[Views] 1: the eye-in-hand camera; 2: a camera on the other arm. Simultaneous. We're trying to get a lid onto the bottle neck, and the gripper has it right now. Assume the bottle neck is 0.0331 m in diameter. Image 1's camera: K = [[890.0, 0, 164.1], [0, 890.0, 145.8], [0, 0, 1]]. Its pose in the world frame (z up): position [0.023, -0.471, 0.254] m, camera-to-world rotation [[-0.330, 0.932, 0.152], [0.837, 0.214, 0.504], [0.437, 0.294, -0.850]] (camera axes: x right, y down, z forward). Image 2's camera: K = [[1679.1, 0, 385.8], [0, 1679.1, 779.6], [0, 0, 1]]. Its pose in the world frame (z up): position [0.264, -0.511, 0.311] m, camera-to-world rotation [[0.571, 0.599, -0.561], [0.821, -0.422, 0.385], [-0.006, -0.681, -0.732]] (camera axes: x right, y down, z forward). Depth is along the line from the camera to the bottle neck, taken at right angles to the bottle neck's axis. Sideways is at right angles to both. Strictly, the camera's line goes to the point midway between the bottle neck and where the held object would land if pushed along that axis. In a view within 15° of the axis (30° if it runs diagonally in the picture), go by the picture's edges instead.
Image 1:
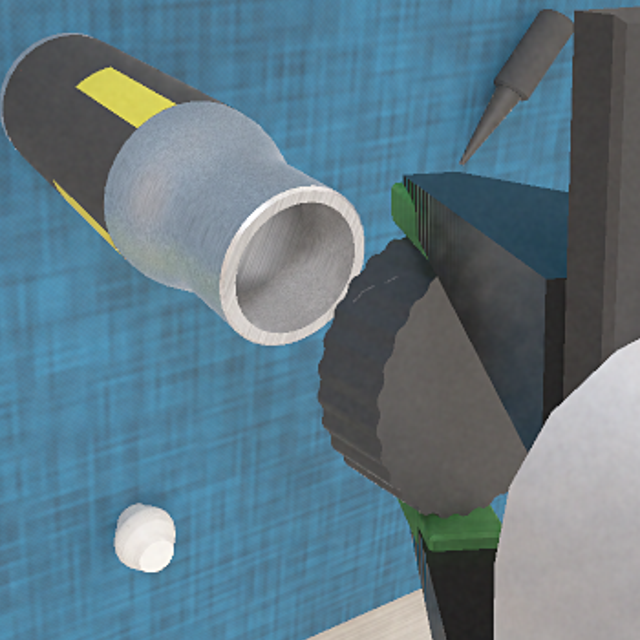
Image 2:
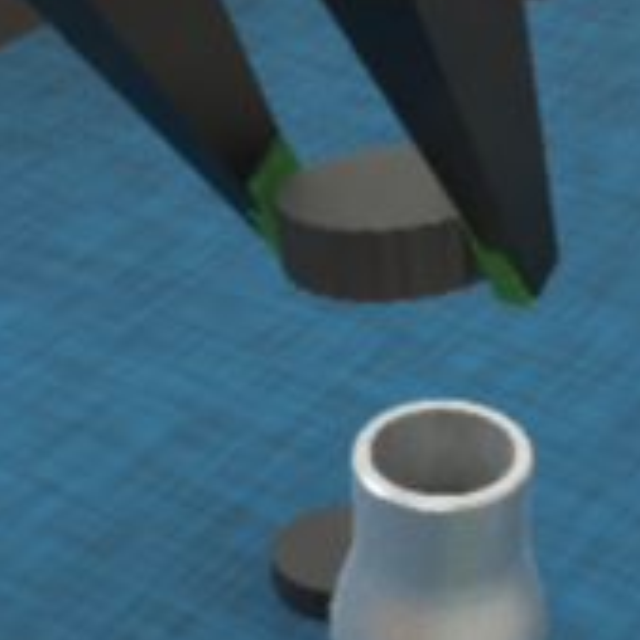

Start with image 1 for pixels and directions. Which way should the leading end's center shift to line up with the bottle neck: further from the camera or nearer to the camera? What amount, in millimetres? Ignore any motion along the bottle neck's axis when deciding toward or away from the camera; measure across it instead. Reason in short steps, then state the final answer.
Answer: Image 1: leading end at (419, 353), bottle neck at (296, 268)
Image 2: leading end at (398, 255), bottle neck at (442, 451)
Let g be the gap along the axis, d the offset away from image 1's camera, and s the offset downward in image 1
s ≈ -0.6 mm
In image 1 it looks 21.5 mm out along the axis: 0.68 g + 0.73 d = 21.5
In image 2 it looks -8.0 mm across the axis (right is positive): 0.95 d + 0.3 s = -8.0
Solving: g = 40.5 mm, d = -8.2 mm
Final answer: 8.2 mm further
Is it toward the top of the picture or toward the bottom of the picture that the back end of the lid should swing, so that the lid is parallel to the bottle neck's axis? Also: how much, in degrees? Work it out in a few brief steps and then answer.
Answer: Leading end at (419, 353)
10 mm back along its center line: (473, 378)
If it were straight, that would be at (468, 389)
The difference has a component of 11.6 px toward the top of the picture
At about 7.26 px/mm, that's 11.6 / 7.26 = 1.6 mm
Its back end leans asin(1.6 / 10) = 9° that way, so its leading end points toward the bottom of the picture
Final answer: 9° down
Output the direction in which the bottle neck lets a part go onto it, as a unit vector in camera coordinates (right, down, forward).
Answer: [-0.44, -0.29, 0.85]
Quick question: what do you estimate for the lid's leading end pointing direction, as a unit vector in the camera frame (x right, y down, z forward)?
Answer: [-0.50, -0.14, 0.86]
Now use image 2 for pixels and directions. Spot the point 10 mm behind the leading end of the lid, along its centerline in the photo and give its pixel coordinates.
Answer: (393, 194)
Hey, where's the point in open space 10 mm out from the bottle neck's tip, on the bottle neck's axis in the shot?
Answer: (443, 404)
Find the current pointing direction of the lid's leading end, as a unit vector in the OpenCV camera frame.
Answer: [0.09, 0.78, 0.62]
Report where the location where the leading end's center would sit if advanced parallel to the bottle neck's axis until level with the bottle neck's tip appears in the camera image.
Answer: (398, 456)
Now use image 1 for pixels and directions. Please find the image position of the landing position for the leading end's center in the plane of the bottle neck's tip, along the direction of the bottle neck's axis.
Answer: (272, 247)
